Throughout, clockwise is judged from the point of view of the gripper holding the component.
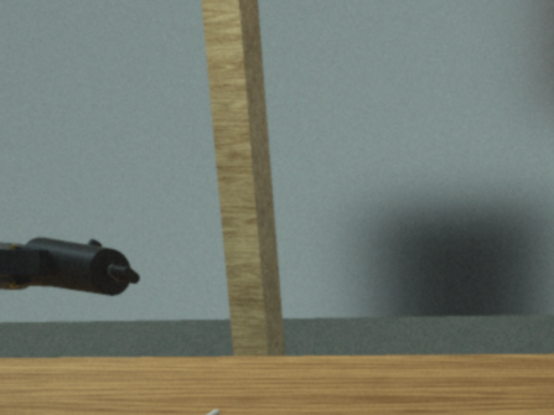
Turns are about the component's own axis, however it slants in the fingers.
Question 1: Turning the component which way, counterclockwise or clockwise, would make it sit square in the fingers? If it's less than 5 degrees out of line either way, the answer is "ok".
clockwise
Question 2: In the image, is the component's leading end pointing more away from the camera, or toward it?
toward
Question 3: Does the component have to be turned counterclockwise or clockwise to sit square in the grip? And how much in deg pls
clockwise, 31 degrees
